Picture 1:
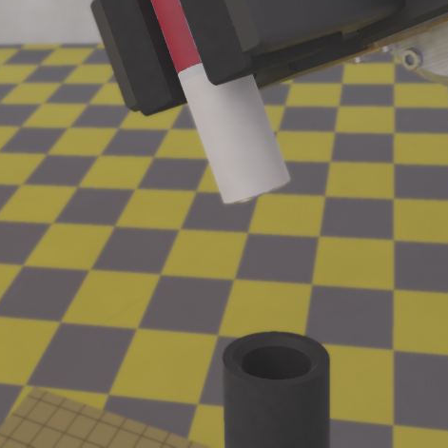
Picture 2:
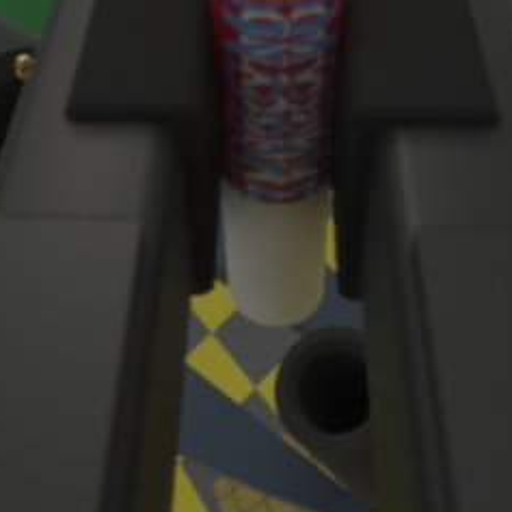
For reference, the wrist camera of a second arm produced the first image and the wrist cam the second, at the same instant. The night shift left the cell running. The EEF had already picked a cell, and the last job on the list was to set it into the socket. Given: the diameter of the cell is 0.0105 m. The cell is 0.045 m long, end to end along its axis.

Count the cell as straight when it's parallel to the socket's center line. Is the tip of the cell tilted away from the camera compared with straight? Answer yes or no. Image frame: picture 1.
no
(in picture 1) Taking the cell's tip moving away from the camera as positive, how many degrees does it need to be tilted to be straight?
10°
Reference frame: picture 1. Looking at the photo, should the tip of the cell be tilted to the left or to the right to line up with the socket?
To the left.
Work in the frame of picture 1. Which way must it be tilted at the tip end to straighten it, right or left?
left
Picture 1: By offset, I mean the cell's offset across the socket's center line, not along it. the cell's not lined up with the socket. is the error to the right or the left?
to the left
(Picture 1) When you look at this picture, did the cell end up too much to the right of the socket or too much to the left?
left
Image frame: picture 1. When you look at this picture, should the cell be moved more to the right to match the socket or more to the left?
right
